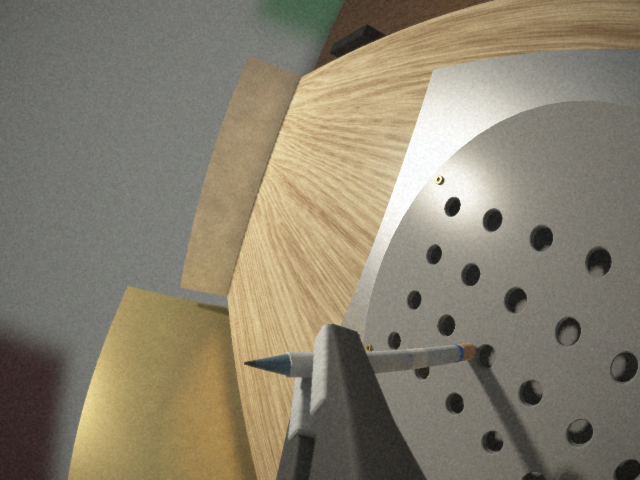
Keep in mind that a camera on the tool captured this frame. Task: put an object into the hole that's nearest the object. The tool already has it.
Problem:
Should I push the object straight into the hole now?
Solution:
Not yet. Swing the object's tail end 2.7 degrees toward the top of the picture and 3.5 degrees toward the viewer, pivoting on its leading end. Shift the object 3.1 mm toward the bottom of the picture and 7.3 mm toward the viewer. Then guide it straight in.

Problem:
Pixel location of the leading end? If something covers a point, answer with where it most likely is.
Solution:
(469, 351)

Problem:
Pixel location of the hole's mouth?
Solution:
(485, 357)

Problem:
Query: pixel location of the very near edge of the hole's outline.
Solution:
(495, 355)

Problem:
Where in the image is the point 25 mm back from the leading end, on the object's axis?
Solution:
(429, 357)

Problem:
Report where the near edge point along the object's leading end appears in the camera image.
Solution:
(474, 350)

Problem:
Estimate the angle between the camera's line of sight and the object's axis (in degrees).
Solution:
36.4 degrees

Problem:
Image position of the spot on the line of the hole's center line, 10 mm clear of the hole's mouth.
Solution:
(472, 358)

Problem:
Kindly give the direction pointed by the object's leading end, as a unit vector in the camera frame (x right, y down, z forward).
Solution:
[0.91, 0.16, 0.39]

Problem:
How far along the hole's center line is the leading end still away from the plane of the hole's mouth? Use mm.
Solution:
0.3 mm

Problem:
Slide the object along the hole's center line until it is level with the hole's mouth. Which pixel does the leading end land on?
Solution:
(470, 351)

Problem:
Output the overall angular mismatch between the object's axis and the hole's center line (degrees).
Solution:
4.4 degrees
